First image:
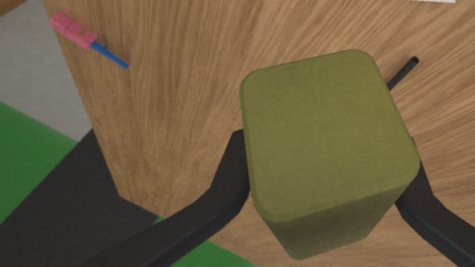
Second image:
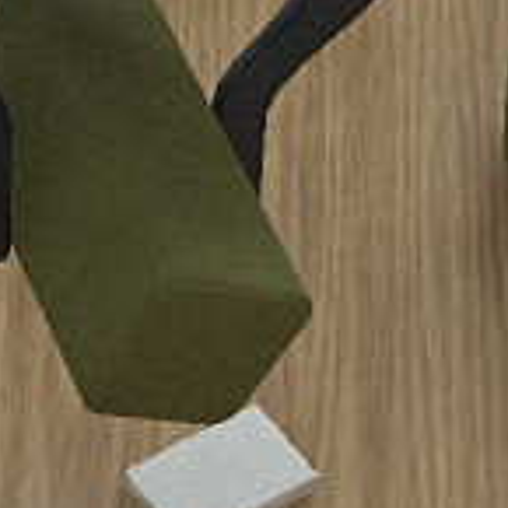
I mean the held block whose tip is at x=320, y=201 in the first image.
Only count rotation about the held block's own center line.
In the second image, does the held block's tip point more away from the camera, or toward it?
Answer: toward

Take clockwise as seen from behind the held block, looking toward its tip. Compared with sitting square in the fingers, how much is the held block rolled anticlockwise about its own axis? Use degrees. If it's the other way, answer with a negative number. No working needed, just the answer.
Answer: 16.9
